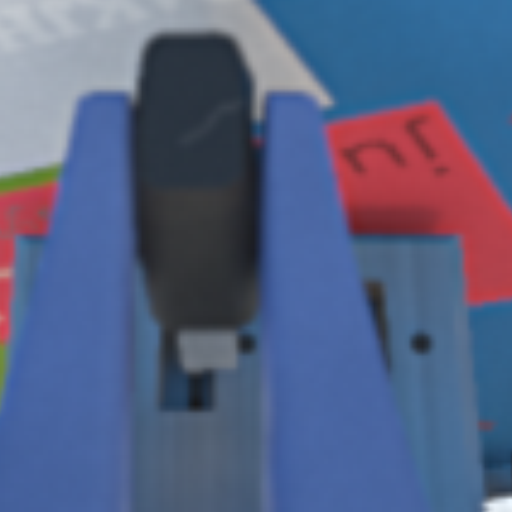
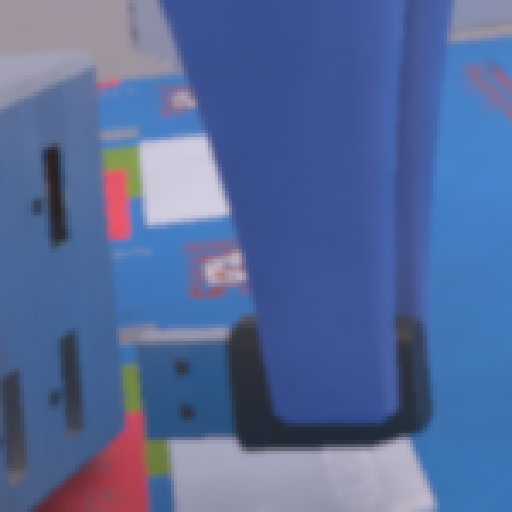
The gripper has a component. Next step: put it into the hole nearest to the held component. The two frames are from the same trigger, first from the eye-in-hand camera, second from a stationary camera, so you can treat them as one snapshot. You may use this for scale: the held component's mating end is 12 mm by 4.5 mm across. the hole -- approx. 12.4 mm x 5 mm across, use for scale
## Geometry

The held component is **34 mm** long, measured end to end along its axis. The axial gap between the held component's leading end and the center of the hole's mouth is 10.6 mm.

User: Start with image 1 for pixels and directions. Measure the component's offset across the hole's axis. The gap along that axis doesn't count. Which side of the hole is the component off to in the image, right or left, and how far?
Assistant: Right, 2 mm
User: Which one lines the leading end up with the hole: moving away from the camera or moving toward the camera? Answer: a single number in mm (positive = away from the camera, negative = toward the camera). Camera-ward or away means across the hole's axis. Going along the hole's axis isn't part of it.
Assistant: 0
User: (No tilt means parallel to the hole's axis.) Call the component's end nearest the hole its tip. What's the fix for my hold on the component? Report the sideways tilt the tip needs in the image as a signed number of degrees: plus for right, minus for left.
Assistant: -2°
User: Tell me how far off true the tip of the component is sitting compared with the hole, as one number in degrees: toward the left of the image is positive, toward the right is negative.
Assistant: -2°
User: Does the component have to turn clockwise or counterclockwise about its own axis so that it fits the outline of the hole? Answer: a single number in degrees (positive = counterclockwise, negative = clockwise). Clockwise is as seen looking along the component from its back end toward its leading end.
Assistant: 0
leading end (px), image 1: (210, 302)
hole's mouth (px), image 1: (186, 344)
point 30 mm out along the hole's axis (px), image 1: (183, 194)
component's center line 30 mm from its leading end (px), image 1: (193, 137)
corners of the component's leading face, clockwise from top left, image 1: (183, 236), (236, 236), (237, 370), (182, 371)
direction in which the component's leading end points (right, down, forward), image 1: [0.04, 0.52, 0.86]
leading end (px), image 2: (145, 385)
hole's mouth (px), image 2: (72, 384)
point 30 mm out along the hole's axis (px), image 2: (304, 383)
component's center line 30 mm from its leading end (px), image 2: (387, 377)
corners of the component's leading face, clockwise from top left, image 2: (134, 341), (147, 330), (157, 429), (144, 442)
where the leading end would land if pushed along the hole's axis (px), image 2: (64, 386)
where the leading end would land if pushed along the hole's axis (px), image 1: (209, 349)
